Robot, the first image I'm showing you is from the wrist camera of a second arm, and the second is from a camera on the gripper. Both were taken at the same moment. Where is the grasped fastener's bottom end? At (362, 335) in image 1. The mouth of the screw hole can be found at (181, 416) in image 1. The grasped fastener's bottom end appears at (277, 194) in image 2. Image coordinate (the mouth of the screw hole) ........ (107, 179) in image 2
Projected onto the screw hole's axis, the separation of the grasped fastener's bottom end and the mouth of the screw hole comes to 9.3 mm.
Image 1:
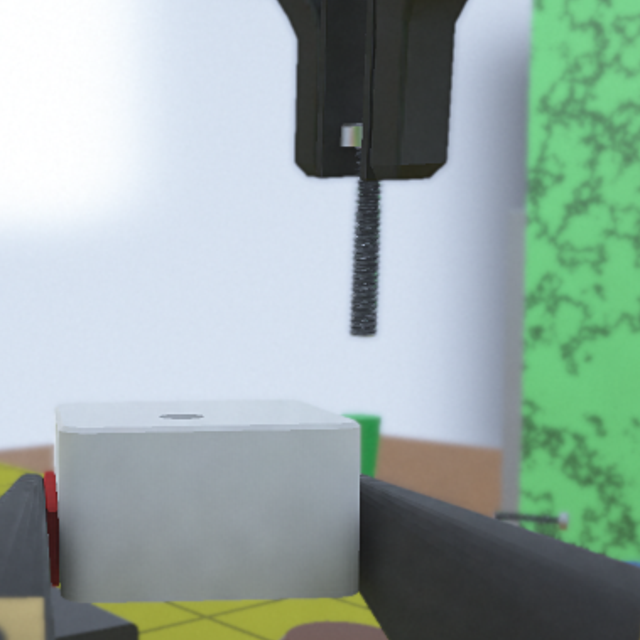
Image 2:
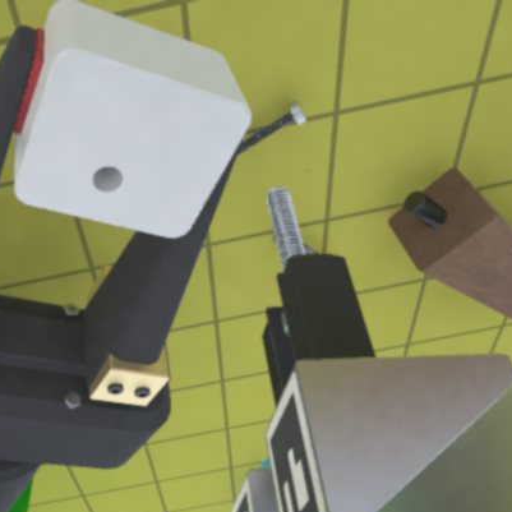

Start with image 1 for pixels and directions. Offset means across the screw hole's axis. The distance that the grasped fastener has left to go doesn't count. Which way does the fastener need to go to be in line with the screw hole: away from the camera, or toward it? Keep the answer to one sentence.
It needs to go toward the camera.

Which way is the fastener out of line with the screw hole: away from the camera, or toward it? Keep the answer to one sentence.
It is out of line away from the camera.

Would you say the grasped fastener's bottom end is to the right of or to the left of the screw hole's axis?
right

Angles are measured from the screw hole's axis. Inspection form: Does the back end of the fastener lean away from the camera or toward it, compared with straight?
The back end leans 9° toward the camera.

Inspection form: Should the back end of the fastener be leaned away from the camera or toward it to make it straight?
The back end should be leaned 9° away from the camera.
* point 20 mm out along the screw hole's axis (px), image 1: (180, 253)
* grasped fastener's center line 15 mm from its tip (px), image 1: (367, 222)
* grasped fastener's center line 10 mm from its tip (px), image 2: (288, 238)
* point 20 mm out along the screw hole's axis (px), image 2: (119, 253)
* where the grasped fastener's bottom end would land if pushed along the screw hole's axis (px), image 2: (263, 164)
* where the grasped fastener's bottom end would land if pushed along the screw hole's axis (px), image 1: (362, 403)

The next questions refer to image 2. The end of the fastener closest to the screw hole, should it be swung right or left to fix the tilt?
It should be swung left.
